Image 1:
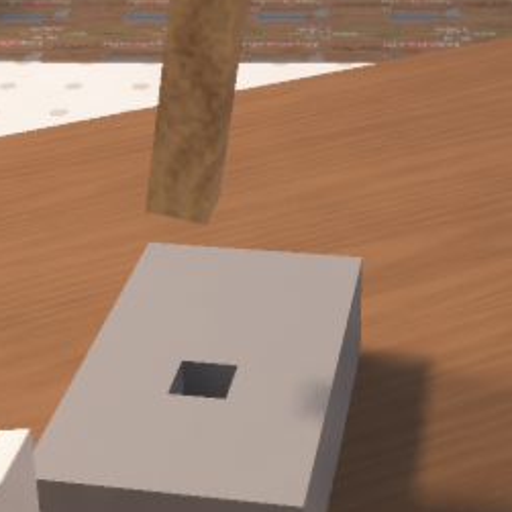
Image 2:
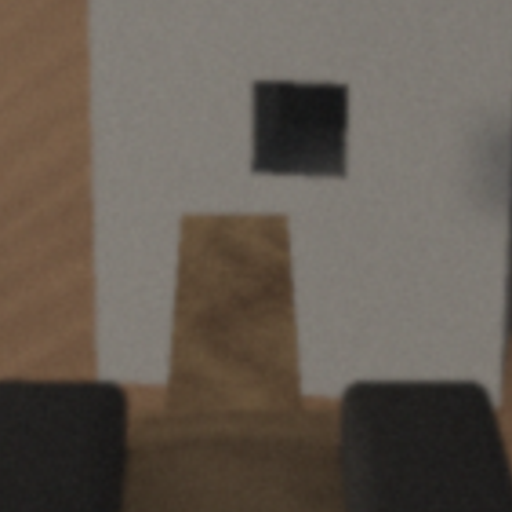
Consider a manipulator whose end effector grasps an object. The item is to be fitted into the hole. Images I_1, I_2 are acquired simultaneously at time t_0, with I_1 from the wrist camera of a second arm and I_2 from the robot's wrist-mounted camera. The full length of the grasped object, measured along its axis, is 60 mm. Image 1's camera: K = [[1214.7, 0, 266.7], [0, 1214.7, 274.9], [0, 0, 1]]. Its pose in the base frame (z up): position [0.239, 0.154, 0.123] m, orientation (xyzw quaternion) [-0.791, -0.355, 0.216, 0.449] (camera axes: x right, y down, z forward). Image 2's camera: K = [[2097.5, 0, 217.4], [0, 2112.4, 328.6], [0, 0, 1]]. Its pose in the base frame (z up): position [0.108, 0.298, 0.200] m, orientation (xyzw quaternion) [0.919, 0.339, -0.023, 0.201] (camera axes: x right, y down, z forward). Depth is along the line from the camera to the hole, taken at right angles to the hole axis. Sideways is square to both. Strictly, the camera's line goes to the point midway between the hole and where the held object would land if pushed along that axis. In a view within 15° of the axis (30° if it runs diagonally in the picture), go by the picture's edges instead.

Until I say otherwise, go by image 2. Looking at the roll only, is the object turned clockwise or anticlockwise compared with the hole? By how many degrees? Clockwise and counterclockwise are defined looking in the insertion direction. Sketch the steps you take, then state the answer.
Across its leading end, its midline runs from [181, 265] to [287, 265]
Matched to the hole, that would run from [181, 265] to [287, 265]
So it's rolled about 0°
Answer: 0°

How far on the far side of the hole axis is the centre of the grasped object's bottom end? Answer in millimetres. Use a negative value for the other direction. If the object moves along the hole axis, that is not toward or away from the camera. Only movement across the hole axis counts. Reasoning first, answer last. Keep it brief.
Image 2: leading end at [234, 265], hole at [299, 129]
Image 1: leading end at [183, 204], hole at [203, 379]
Let g be the gap along the axis, d the offset away from image 2's camera, and s the offset to the right in image 2
s ≈ 0.5 mm
In image 2 it looks 11.5 mm out along the axis: 0.3 g + 0.95 d = 11.5
In image 1 it looks 23.4 mm out along the axis: 0.82 g - 0.43 d - 0.38 s = 23.4
Solving: g = 30.1 mm, d = 2.6 mm
Answer: 2.6

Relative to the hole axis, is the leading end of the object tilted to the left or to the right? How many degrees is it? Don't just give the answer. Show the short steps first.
Leading end at [234, 265]
30 mm back along its center line: [234, 417]
If it were straight, that would be at [154, 418]
The difference has a component of 69.9 px to the right
At about 15.67 px/mm, that's 69.9 / 15.67 = 4.5 mm
Its back end leans asin(4.5 / 30) = 9° that way, so its leading end points to the left
Answer: 9° left

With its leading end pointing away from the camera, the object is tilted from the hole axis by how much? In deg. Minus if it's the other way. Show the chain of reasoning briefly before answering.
Leading end at [234, 265]
30 mm back along its center line: [234, 417]
If it were straight, that would be at [154, 418]
The difference has a component of 36.1 px nearer to the camera
At about 14.19 px/mm, that's 36.1 / 14.19 = 2.5 mm
Its back end leans asin(2.5 / 30) = 5° that way, so its leading end points further from the camera
Answer: 5
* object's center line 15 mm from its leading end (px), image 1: [196, 102]
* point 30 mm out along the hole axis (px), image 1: [192, 197]
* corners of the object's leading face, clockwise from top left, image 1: [161, 185], [219, 198], [206, 225], [145, 211]
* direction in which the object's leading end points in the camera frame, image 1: [-0.15, 0.84, 0.52]
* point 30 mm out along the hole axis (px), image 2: [243, 234]
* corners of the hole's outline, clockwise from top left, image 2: [251, 79], [348, 83], [346, 178], [251, 173]
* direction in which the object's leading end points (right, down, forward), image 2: [0.01, -0.35, 0.94]
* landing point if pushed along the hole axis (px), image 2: [291, 155]
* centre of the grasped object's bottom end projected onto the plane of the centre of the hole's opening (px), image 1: [195, 388]

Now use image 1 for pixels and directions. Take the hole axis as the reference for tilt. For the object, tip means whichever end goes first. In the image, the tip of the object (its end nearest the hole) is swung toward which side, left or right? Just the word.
left

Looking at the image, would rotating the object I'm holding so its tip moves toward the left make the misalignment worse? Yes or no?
Yes

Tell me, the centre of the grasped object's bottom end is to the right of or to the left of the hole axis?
left

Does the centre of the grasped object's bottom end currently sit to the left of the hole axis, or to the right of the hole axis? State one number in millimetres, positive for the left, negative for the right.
1.3
